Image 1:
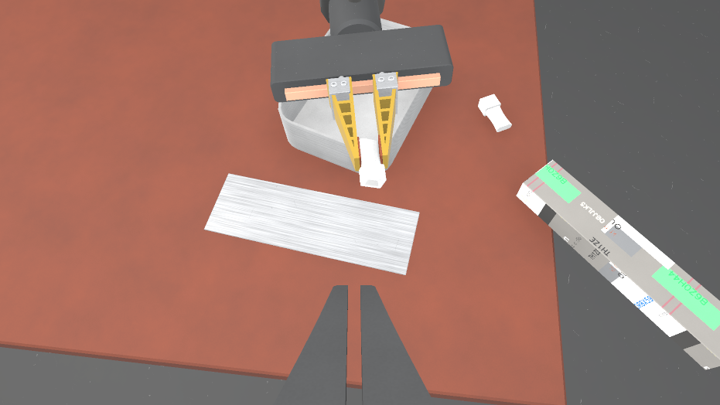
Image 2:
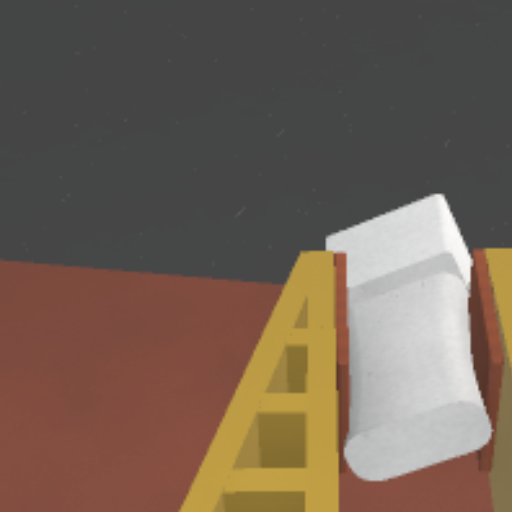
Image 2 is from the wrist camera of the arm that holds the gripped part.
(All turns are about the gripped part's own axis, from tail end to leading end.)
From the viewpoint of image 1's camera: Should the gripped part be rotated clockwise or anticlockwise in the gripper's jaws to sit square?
anticlockwise
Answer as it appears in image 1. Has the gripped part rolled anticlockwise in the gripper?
no
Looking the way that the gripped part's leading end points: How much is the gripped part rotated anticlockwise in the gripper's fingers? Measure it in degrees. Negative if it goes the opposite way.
23.5
